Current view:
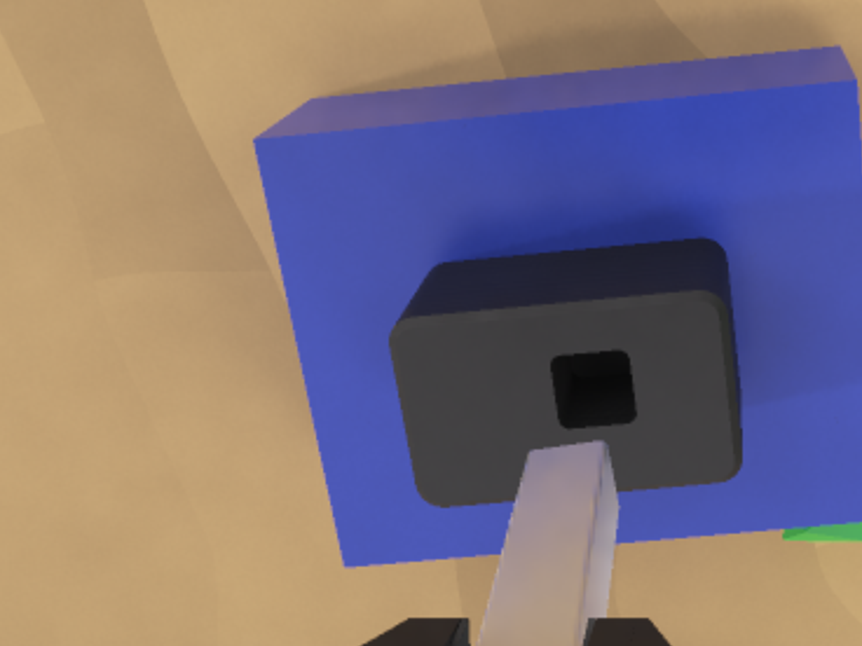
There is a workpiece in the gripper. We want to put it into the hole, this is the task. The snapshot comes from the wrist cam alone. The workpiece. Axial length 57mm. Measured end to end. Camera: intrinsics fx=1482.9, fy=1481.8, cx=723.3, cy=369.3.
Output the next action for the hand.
Turn the workpiece 3° clockwise, as seen from its tail end. Then guide it straight in.
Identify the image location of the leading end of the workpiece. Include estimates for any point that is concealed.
[574, 480]
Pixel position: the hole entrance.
[593, 389]
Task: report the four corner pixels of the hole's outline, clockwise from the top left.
[548, 356], [628, 348], [638, 422], [559, 430]
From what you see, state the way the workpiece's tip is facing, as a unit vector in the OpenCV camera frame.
[-0.01, -0.35, 0.94]
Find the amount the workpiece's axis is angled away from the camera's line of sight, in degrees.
25
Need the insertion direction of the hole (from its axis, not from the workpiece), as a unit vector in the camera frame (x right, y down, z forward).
[0.00, -0.35, 0.94]
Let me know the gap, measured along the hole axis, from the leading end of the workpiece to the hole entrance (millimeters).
26.8
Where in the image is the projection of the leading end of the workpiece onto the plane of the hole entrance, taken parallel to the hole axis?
[593, 392]
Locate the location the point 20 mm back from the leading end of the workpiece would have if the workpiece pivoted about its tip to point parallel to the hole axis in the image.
[555, 565]
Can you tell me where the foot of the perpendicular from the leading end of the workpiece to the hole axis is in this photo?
[574, 477]
